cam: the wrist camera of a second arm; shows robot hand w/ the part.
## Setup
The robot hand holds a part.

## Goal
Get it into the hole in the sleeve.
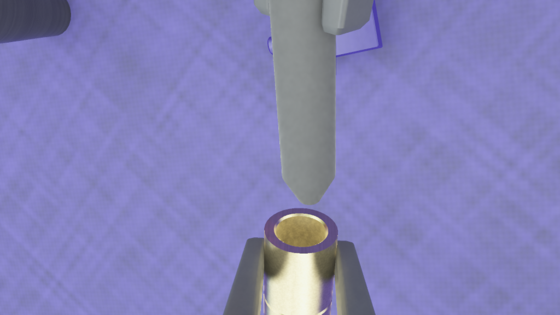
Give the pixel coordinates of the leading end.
x=309, y=197

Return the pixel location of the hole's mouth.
x=301, y=229

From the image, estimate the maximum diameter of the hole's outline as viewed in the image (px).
50 px

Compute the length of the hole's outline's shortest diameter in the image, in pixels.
31 px

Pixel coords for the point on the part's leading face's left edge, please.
x=298, y=197

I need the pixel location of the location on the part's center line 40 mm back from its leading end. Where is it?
x=304, y=48

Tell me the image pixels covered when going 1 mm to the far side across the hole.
2.4

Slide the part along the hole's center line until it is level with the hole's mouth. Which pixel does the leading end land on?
x=307, y=234

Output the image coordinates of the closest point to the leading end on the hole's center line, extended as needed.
x=302, y=192

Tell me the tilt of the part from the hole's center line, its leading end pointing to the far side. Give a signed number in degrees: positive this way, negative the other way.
7

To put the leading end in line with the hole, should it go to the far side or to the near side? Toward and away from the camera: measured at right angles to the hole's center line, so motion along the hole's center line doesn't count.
Far side

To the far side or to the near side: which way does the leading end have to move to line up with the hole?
Far side
